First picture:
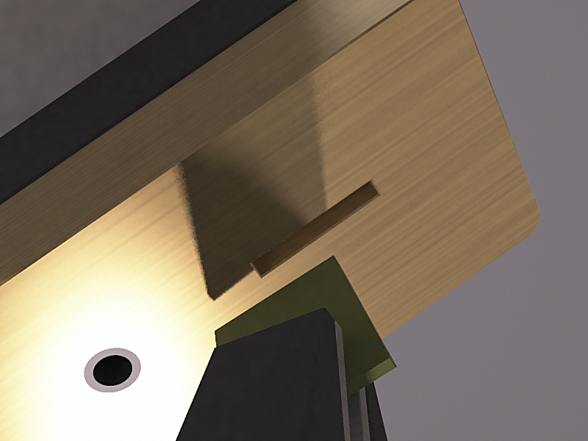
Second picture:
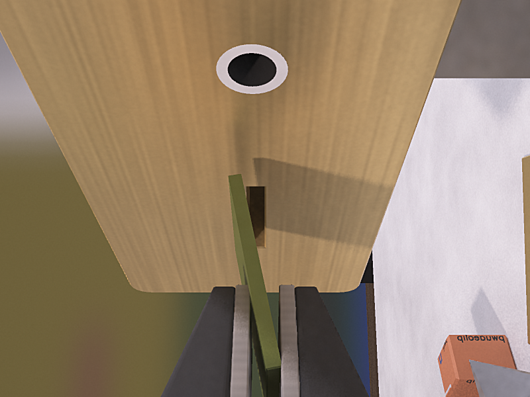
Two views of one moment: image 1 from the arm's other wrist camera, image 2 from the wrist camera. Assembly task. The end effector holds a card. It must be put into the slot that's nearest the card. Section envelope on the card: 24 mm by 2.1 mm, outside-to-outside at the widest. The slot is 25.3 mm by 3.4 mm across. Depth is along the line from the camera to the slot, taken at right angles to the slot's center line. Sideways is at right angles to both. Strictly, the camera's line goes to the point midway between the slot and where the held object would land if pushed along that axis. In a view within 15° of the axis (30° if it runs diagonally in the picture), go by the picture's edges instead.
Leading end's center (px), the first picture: (276, 297)
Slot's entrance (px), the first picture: (316, 228)
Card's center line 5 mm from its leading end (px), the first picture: (281, 310)
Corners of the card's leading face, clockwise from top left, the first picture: (214, 330), (333, 254), (339, 263), (221, 338)
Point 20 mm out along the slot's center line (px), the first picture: (363, 289)
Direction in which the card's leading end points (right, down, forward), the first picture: [-0.16, -0.34, 0.92]
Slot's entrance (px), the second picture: (256, 220)
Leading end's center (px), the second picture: (237, 215)
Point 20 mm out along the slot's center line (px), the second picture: (255, 317)
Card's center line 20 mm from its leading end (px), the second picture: (258, 320)
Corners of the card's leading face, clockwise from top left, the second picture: (227, 174), (240, 172), (246, 248), (235, 250)
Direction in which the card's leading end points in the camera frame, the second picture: [-0.19, -0.81, 0.56]
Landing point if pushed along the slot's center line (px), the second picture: (238, 188)
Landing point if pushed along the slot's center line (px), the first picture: (267, 280)
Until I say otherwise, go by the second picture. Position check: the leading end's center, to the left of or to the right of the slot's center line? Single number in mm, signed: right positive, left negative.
-3
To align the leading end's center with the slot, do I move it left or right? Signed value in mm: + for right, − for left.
3
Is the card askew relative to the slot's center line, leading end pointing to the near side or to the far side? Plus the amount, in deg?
Far side, 5 degrees
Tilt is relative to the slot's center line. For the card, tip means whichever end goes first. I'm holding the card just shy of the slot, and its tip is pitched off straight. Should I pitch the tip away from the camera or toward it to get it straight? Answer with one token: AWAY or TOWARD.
TOWARD
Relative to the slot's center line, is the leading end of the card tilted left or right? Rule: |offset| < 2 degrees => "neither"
Left
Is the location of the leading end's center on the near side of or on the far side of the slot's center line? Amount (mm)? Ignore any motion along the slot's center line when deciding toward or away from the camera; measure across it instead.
Near side, 12 mm
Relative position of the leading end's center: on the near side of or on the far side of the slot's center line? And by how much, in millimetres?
Near side, 12 mm
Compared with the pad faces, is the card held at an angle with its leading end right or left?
Left
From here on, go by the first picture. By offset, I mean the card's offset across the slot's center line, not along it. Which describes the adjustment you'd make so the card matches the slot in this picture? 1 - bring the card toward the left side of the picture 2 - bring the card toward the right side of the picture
2
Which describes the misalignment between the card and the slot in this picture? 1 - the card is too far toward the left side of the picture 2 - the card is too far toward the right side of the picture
1
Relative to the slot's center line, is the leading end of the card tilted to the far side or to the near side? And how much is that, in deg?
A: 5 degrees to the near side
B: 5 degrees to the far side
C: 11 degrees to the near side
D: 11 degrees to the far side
D
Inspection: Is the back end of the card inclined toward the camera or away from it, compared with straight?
The back end is inclined 11° toward the camera.
